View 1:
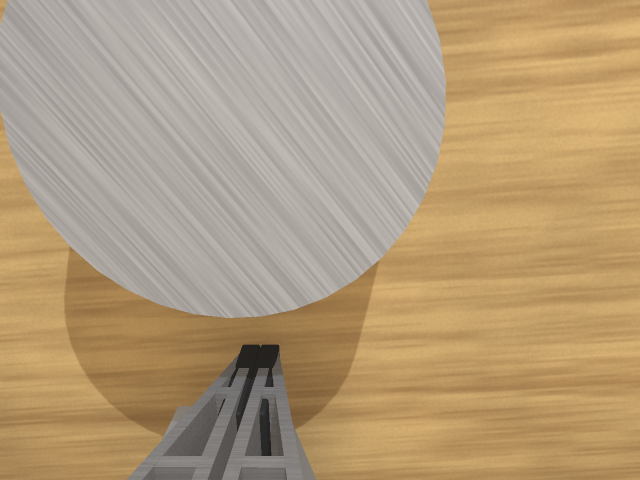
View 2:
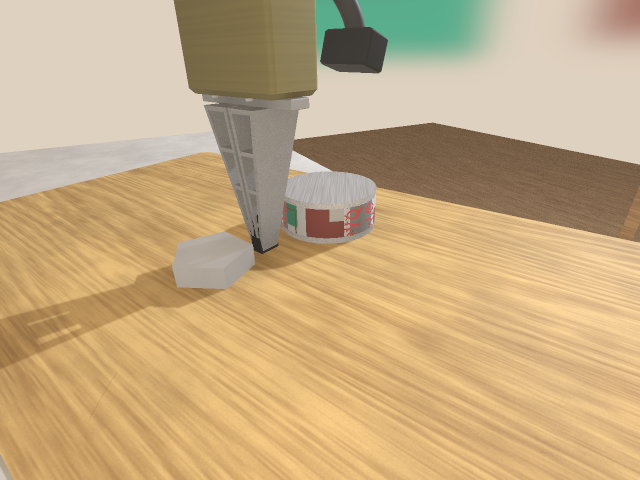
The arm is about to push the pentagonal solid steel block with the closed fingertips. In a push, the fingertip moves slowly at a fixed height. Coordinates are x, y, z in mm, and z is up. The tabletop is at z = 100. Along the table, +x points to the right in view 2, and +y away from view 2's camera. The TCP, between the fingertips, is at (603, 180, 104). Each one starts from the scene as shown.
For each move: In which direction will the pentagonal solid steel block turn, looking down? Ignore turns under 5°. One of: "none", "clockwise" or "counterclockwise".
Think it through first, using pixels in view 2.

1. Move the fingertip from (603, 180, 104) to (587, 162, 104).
Center of mass: (212, 259)
Path: (265, 248) to (240, 260)
Looking along the push, its line passes 11 mm left of the center of mass.
Pushing on the left turns it clockwise.
Answer: clockwise

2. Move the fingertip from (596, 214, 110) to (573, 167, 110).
Center of mass: (212, 259)
Path: (262, 222) to (221, 250)
The line of the push goes through the center of mass.
That leaves almost no lever to turn it.
Answer: none
